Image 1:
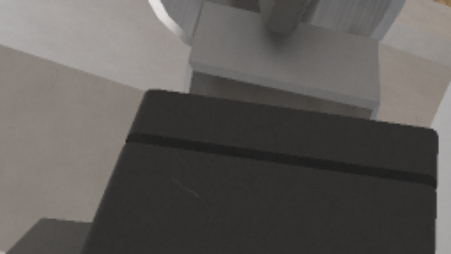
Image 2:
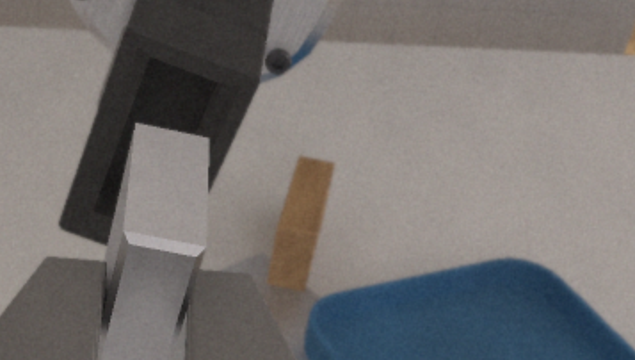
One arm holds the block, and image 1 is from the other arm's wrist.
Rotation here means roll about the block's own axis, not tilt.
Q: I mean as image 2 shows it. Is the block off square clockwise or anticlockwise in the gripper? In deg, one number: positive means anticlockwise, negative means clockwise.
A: -8
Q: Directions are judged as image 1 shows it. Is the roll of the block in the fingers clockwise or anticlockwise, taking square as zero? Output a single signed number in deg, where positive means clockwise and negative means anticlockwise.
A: -8
